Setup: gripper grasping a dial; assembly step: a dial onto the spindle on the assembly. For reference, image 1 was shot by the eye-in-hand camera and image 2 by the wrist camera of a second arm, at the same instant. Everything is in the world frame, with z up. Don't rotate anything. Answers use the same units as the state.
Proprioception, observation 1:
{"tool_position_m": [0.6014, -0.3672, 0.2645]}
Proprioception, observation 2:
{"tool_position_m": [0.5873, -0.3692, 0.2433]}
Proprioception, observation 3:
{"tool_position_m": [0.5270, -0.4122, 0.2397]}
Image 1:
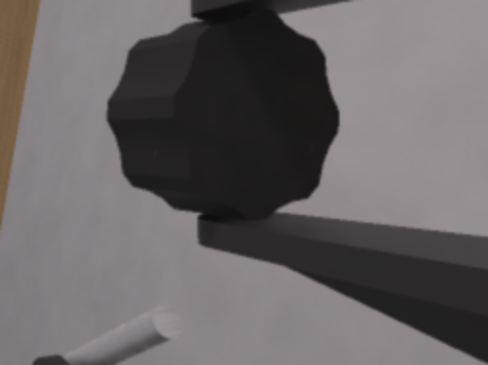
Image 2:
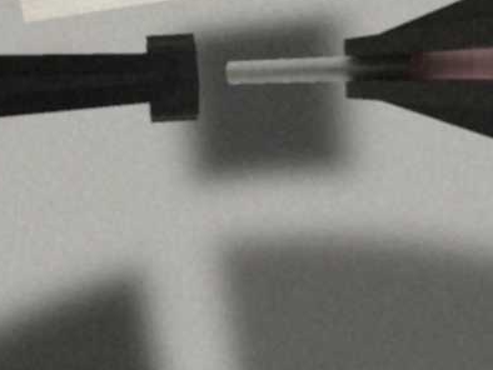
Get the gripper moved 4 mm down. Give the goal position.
[0.5270, -0.4122, 0.2357]

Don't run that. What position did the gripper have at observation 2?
[0.5873, -0.3692, 0.2433]

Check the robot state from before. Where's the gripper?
[0.5270, -0.4122, 0.2397]
